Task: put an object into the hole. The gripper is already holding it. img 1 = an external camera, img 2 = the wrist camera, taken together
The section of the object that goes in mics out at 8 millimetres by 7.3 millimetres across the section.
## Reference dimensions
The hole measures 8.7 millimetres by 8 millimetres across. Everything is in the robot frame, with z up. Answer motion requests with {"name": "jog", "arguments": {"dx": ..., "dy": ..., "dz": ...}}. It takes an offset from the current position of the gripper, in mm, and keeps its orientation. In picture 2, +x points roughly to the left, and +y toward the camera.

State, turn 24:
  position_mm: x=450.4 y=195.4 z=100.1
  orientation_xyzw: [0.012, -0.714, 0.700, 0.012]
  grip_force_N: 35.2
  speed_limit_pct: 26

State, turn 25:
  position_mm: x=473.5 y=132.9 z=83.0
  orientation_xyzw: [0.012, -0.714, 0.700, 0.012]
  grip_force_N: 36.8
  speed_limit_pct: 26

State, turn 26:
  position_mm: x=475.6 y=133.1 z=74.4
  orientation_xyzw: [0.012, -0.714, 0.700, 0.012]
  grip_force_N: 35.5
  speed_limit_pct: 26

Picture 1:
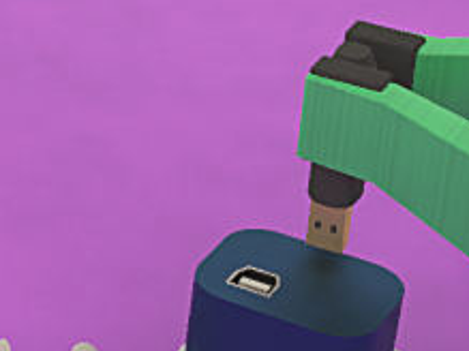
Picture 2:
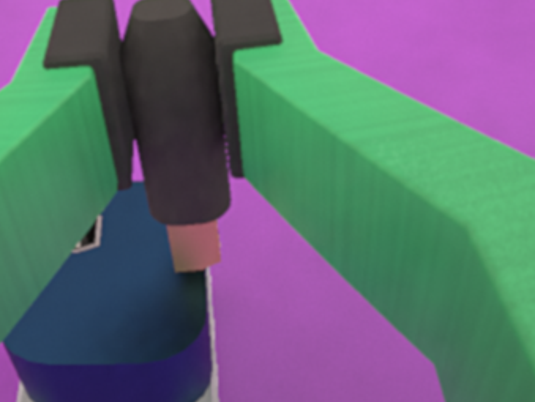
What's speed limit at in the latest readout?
26%
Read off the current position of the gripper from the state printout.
x=475.6 y=133.1 z=74.4
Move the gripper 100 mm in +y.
{"name": "jog", "arguments": {"dx": 0.0, "dy": 100.0, "dz": 0.0}}
